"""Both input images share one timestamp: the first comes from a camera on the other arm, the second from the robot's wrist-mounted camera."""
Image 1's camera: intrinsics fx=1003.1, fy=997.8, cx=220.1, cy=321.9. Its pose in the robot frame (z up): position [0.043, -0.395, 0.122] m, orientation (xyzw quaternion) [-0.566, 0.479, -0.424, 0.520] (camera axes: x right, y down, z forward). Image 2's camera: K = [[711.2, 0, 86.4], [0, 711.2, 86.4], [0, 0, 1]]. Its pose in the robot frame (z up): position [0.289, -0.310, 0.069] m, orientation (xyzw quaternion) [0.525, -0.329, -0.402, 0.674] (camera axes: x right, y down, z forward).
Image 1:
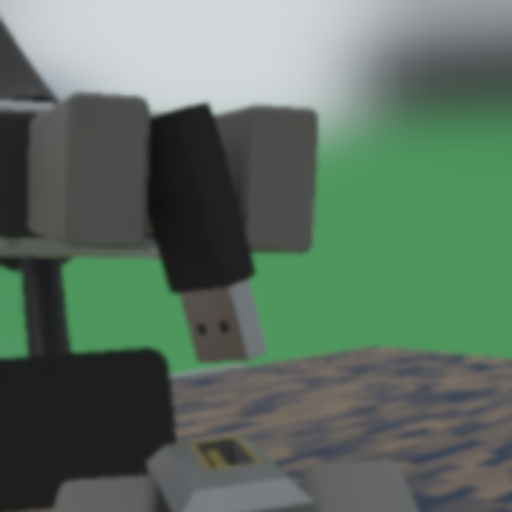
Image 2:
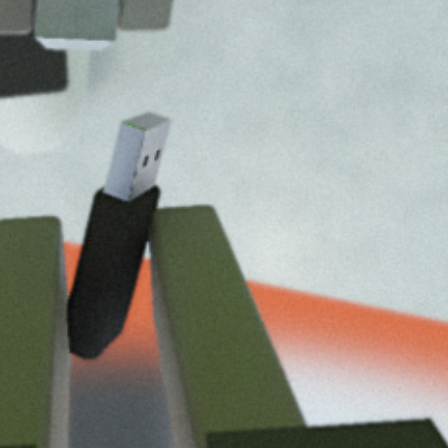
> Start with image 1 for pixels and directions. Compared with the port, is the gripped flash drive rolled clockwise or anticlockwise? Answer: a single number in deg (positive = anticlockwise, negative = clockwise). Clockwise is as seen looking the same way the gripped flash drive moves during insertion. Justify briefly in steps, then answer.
Across its tip, its midline runs from [222, 362] to [242, 353]
Matched to the port, that would run from [218, 362] to [245, 354]
So it's rolled about 32° anticlockwise
Answer: 32
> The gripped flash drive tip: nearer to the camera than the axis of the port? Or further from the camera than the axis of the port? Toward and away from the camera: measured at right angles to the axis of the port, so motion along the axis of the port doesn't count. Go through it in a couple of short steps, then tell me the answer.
Image 1: tip at [232, 358], port at [224, 452]
Image 2: tip at [147, 119], port at [76, 42]
Let g be the gap along the axis, d the offset away from image 1's camera, and s the offset to the right in image 1
s ≈ 2.4 mm
In image 1 it looks 14.6 mm out along the axis: 0.97 g + 0.26 d = 14.6
In image 2 it looks 12.0 mm across the axis (right is positive): 0.28 d + 0.96 s = 12.0
Solving: g = 5.8 mm, d = 34.6 mm
Answer: Further
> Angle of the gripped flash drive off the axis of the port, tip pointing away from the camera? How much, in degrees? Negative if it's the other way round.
1
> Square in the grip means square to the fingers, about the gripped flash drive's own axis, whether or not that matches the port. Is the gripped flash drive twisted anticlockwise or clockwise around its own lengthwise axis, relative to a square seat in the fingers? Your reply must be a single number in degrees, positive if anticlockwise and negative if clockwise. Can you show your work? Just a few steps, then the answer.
Across its tip, its midline runs from [222, 362] to [242, 353]
Square in the fingers, that would run from [219, 362] to [245, 354]
So it's rolled about 27° anticlockwise
Answer: 27
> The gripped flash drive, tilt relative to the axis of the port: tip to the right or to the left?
Right
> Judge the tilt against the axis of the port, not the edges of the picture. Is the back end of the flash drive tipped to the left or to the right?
left
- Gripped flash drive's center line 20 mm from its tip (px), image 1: [199, 235]
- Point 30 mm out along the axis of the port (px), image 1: [199, 209]
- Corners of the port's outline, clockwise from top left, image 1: [194, 443], [234, 437], [256, 462], [213, 469]
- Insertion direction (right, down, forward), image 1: [0.10, 0.99, 0.13]
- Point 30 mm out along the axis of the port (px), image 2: [68, 182]
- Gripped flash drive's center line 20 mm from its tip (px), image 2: [118, 234]
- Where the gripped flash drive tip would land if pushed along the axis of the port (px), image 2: [150, 85]
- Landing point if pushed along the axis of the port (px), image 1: [235, 393]
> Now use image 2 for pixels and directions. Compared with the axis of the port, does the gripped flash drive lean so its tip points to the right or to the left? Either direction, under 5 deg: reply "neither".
Right
